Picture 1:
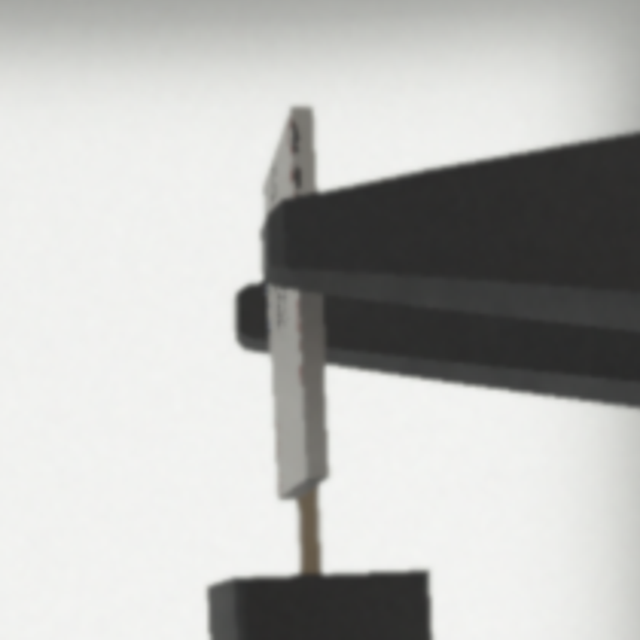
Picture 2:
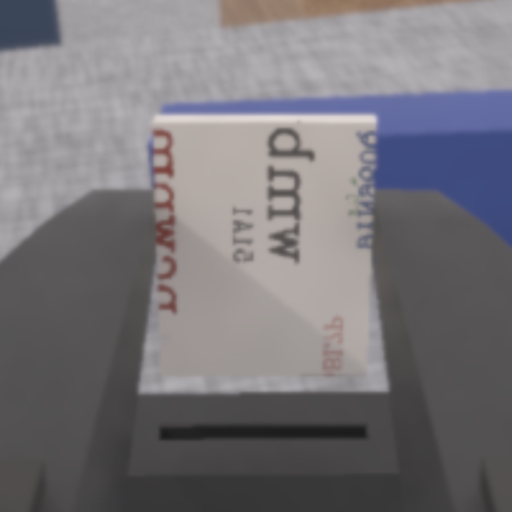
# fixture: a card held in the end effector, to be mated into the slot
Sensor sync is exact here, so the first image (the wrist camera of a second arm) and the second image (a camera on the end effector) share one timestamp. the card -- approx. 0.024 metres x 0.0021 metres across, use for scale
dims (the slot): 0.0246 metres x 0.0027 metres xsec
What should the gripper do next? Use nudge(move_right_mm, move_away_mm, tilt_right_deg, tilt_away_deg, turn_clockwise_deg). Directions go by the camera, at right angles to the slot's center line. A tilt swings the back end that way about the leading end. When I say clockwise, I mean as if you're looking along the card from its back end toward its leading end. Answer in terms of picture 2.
nudge(0.0, 0.0, 0, 0, 0)
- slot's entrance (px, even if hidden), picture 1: (305, 578)
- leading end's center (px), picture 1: (301, 491)
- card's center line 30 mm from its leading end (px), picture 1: (287, 169)
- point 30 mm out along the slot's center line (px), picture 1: (291, 258)
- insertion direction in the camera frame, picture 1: [0.04, 1.00, 0.05]
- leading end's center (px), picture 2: (264, 372)
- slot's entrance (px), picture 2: (263, 431)
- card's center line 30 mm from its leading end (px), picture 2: (264, 135)
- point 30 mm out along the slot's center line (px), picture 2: (264, 203)
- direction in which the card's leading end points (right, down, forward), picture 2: [-0.01, 0.93, 0.36]
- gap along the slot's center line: 8.2 mm
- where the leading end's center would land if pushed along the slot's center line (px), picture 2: (263, 431)
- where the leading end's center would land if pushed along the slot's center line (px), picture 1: (305, 578)
